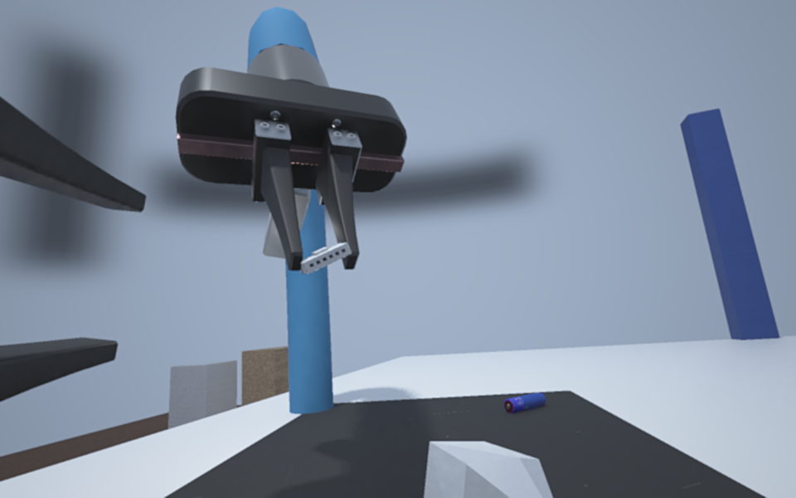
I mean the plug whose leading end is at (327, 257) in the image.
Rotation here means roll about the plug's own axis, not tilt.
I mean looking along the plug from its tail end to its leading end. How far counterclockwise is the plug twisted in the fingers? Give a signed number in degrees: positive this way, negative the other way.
-25
